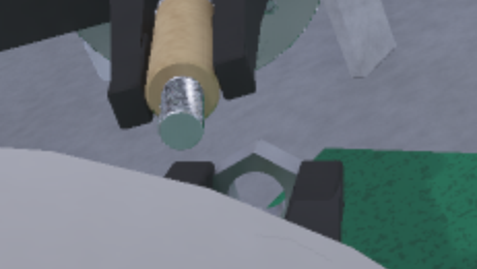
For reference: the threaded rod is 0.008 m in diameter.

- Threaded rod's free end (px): (180, 130)
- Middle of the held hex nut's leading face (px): (262, 182)
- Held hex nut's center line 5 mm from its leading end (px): (258, 194)
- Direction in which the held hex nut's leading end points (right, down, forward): [-0.01, -0.28, 0.96]
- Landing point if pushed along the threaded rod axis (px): (256, 122)

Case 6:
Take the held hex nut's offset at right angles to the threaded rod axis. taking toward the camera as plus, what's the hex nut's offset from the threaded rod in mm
+1.2 mm

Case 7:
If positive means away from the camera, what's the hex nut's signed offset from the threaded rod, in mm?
-1.2 mm

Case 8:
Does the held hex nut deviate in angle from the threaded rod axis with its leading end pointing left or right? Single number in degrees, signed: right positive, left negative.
11

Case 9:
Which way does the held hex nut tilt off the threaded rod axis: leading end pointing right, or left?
Right
